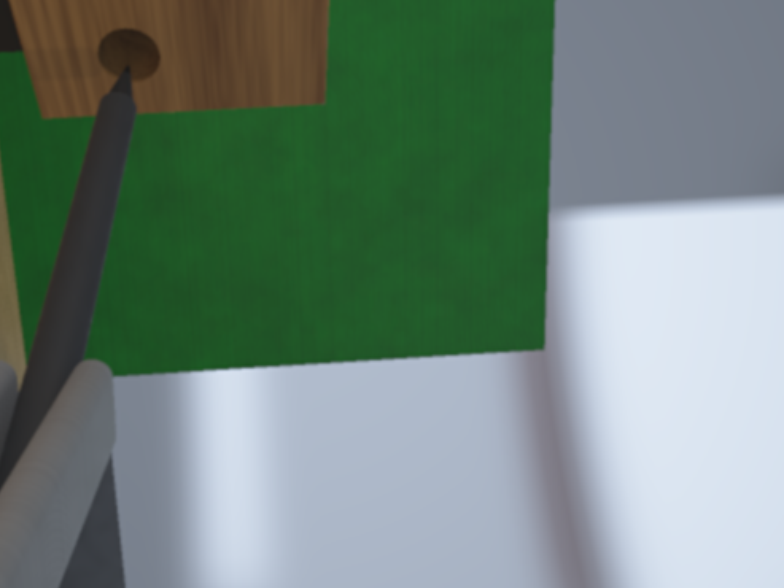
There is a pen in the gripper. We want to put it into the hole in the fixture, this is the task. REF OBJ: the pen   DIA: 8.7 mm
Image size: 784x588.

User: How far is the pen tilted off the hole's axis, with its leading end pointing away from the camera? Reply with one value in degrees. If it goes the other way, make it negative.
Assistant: -1

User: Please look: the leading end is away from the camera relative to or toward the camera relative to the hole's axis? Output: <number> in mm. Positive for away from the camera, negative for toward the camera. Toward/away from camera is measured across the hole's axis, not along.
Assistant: 1

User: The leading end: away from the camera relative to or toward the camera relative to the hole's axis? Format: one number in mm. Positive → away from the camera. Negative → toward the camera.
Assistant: 1

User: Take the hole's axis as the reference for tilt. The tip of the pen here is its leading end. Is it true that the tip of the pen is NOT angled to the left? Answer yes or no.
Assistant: yes

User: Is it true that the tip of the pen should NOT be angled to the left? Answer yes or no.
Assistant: no
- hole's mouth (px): (129, 56)
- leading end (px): (128, 66)
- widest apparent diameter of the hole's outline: 64 px
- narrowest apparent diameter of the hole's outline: 53 px
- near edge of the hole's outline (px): (132, 28)
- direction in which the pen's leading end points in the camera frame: [0.00, -0.71, 0.70]
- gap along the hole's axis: 2 mm
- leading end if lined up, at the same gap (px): (128, 61)
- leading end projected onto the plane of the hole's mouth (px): (128, 61)
